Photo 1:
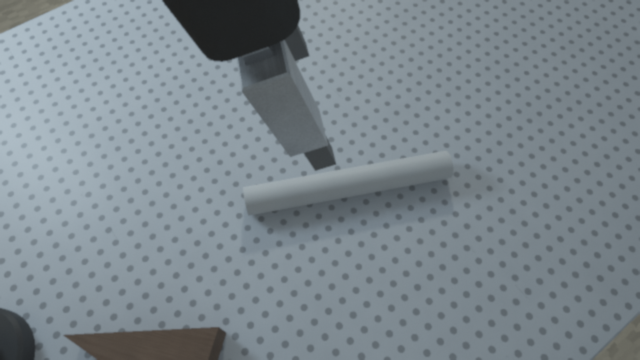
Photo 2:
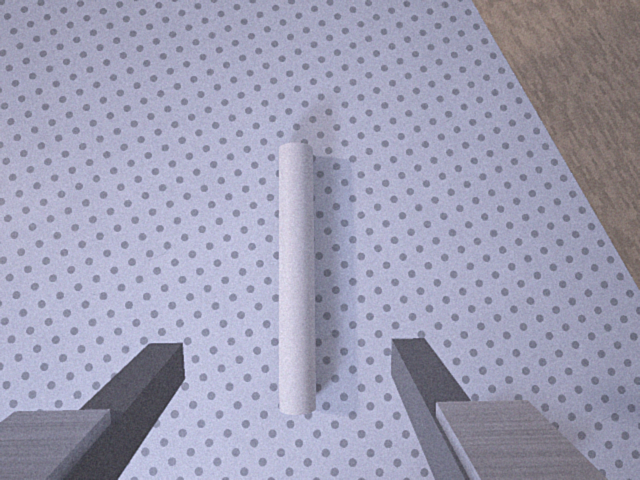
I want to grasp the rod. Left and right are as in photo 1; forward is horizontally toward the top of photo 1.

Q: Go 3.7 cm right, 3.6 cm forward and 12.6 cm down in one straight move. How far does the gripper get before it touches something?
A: All the way
